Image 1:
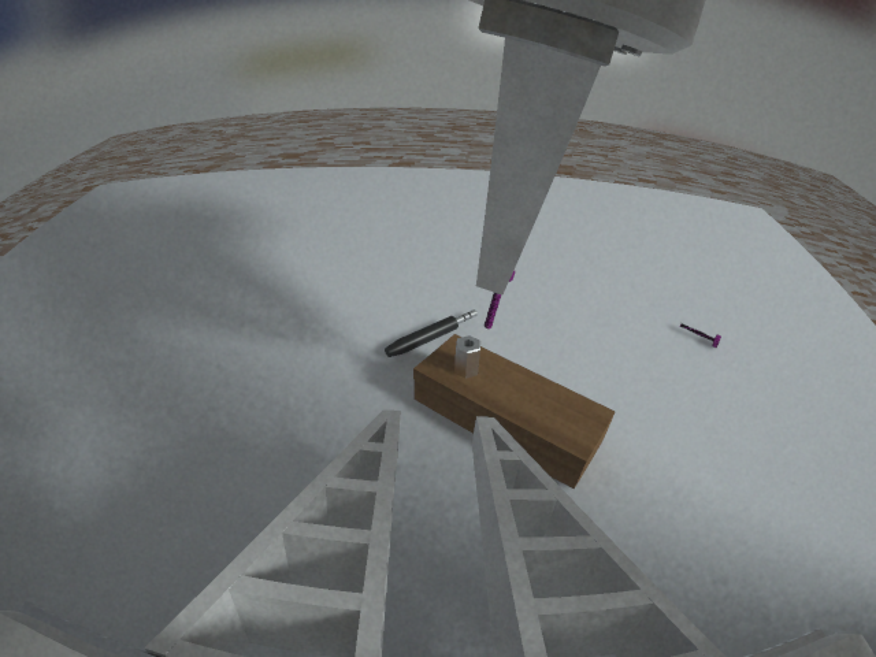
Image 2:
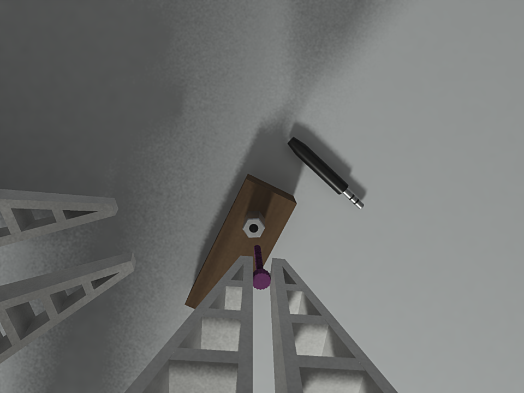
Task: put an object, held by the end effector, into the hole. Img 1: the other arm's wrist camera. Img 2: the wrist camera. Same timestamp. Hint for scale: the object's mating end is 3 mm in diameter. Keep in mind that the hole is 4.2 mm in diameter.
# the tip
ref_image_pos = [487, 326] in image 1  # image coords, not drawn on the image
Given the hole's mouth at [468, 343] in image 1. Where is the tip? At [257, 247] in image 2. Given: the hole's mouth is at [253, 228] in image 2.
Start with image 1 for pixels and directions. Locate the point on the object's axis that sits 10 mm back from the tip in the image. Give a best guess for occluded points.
[494, 303]
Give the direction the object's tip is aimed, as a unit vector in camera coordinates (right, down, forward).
[-0.18, 0.80, 0.58]
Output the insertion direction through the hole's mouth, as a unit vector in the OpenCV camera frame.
[-0.01, 0.78, 0.62]
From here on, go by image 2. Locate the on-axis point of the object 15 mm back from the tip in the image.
[259, 267]
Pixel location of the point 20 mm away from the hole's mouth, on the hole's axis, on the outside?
[252, 244]
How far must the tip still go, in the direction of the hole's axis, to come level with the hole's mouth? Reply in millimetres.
7.5 mm
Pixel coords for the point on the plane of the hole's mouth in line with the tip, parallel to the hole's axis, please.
[257, 241]
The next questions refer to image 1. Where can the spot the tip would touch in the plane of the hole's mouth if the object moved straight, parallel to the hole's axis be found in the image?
[486, 342]
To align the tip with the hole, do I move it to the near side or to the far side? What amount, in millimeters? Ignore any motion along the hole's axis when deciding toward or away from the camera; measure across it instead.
1.2 mm to the near side
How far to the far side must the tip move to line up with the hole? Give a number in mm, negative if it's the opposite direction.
-1.2
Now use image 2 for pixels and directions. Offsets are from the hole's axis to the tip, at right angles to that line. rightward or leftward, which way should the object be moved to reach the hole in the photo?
leftward
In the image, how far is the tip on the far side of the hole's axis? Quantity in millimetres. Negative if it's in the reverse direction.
+6.1
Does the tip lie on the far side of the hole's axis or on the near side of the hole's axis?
far side
